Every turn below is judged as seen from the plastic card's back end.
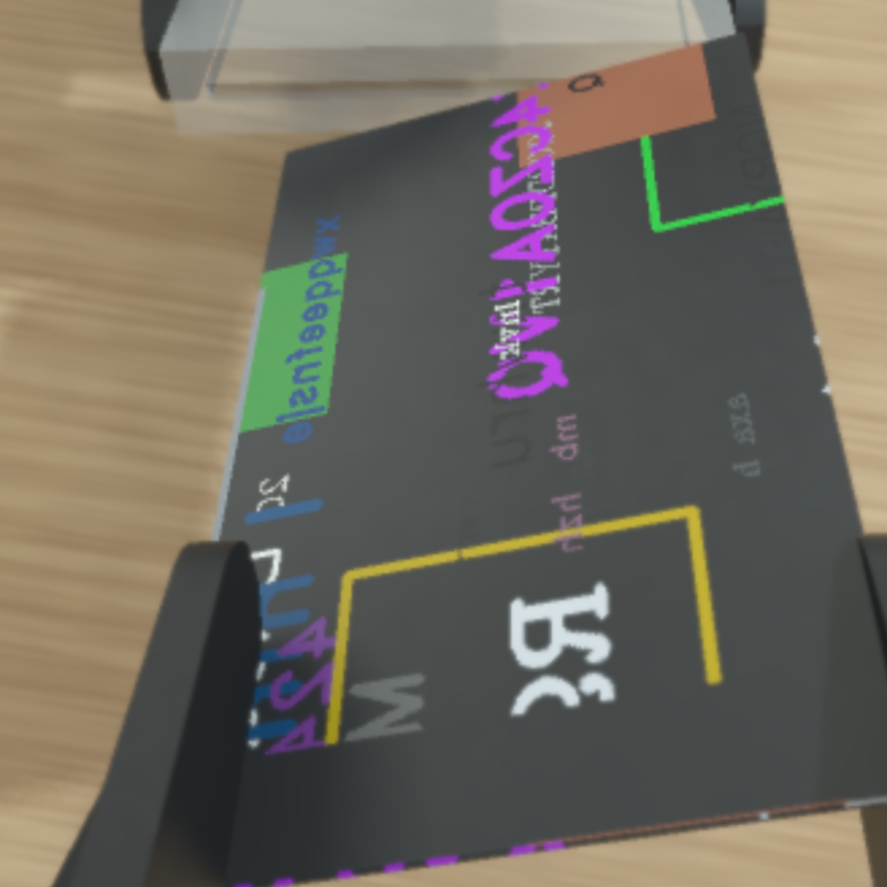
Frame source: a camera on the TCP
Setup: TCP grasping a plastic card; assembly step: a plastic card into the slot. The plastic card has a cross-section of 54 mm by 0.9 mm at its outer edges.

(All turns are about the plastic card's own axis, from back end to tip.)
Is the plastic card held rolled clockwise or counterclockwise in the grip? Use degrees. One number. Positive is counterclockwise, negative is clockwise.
16
